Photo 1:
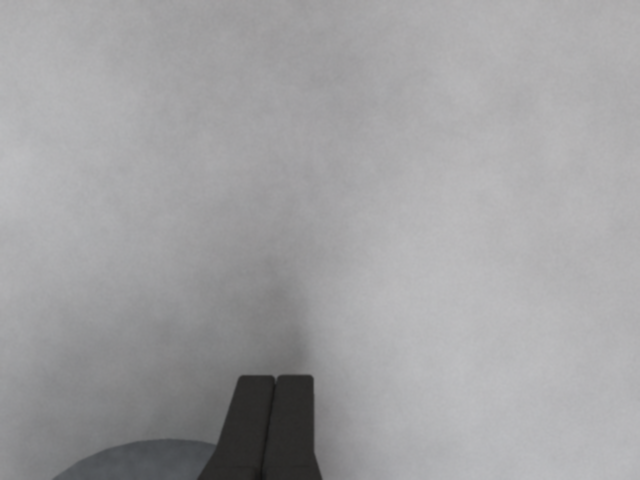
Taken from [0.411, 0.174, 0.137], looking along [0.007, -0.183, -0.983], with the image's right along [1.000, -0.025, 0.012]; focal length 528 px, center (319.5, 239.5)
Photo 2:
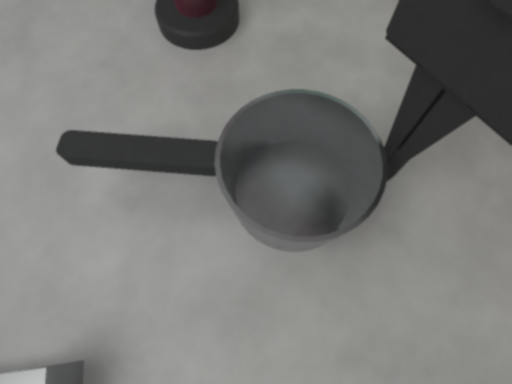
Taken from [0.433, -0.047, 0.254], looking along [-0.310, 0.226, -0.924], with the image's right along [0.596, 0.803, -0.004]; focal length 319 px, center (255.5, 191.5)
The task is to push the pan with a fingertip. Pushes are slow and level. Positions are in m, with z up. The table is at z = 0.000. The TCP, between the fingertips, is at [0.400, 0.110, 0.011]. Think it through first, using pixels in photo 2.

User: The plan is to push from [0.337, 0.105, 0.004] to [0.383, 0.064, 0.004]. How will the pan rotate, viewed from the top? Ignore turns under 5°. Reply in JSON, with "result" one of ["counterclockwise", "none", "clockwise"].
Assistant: Center of mass: [284, 179]
Path: [326, 127] to [326, 188]
Looking along the push, its line passes 0.037 m left of the center of mass.
Pushing on the left turns it clockwise.
Answer: {"result": "clockwise"}
